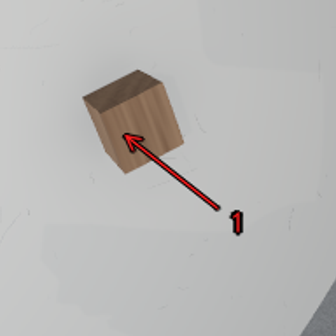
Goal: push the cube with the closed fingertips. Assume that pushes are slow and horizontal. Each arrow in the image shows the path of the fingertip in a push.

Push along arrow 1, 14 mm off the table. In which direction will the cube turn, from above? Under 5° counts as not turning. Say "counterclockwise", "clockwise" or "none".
clockwise
